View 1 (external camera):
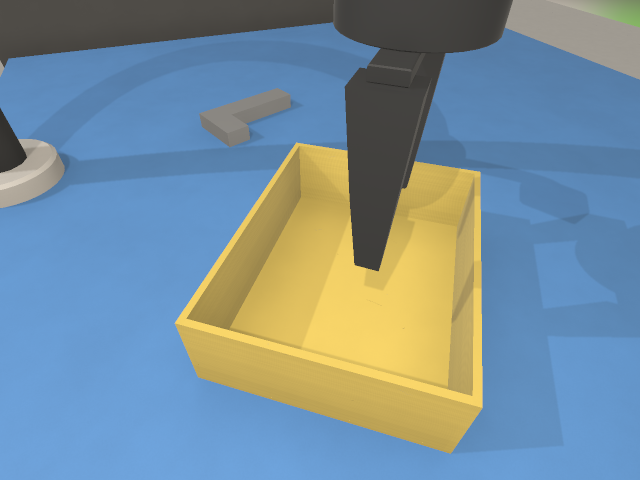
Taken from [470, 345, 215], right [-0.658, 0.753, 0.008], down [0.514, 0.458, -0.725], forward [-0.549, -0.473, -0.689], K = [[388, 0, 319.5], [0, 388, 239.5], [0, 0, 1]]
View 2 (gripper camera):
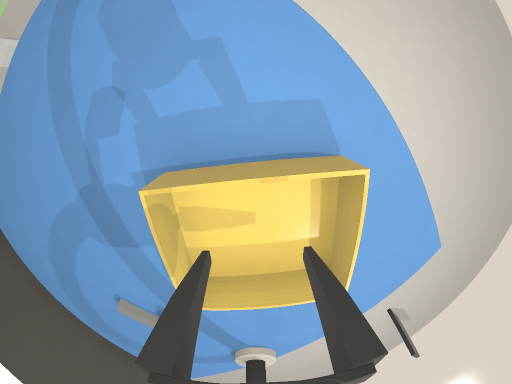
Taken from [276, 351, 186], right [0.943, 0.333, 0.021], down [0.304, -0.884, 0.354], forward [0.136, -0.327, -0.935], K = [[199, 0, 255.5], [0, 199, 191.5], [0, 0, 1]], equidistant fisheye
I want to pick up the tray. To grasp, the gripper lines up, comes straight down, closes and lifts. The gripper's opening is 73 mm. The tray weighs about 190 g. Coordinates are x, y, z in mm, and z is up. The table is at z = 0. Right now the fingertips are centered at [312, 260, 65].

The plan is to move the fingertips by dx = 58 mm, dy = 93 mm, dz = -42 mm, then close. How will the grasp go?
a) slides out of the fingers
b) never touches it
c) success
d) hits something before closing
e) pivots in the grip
d

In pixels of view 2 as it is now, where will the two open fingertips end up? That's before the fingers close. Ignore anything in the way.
[313, 157] and [381, 158]

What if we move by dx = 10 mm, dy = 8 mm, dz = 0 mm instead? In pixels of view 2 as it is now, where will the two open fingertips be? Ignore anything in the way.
[225, 252] and [318, 247]

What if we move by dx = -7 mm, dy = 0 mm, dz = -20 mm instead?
[206, 238] and [290, 235]
